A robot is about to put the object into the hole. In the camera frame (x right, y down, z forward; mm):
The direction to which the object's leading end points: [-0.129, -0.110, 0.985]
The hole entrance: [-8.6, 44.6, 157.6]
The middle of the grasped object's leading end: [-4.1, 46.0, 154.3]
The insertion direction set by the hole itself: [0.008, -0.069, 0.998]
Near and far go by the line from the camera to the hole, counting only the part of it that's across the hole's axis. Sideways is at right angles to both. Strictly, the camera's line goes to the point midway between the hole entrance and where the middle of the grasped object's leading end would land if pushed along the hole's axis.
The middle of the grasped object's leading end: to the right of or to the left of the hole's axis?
Right
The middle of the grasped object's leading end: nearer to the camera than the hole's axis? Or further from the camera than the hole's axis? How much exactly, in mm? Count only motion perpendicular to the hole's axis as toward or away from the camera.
Further, 1 mm
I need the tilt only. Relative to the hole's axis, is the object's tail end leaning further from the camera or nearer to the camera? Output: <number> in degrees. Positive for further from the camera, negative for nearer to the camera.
1
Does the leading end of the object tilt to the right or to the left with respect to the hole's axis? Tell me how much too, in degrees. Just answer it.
Left, 8 deg
